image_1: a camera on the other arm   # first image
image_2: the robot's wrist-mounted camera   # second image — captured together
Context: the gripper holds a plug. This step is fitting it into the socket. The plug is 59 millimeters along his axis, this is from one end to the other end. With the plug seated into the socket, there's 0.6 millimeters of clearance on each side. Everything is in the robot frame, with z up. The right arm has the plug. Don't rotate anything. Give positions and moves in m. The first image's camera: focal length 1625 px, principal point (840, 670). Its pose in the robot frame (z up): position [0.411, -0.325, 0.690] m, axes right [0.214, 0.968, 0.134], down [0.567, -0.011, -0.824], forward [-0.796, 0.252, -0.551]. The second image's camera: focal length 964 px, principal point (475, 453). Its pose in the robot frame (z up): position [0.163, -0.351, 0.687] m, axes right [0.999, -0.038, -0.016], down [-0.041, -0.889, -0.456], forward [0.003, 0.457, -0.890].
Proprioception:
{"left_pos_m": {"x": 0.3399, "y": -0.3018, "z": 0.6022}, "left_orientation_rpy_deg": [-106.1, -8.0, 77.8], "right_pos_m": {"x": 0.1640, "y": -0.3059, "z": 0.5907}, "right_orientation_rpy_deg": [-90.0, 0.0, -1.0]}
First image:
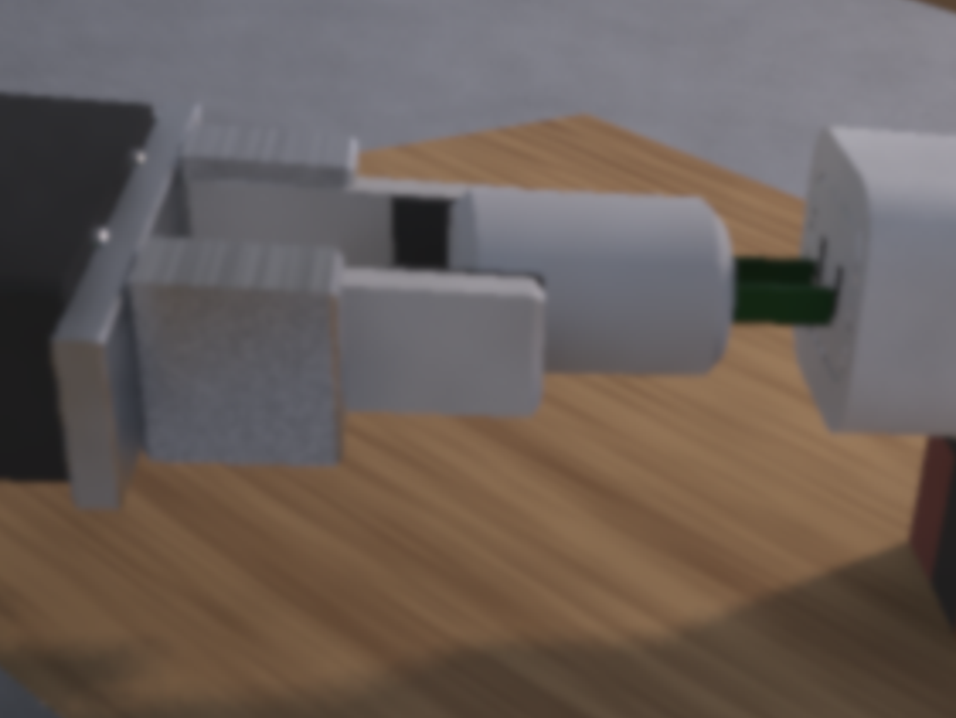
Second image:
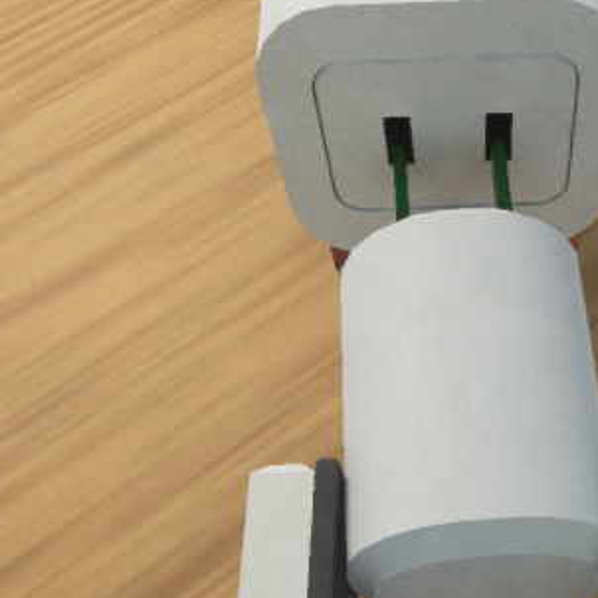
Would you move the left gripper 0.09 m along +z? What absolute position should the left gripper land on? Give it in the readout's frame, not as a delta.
{"x": 0.3399, "y": -0.3018, "z": 0.6922}
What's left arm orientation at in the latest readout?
[-106.1, -8.0, 77.8]
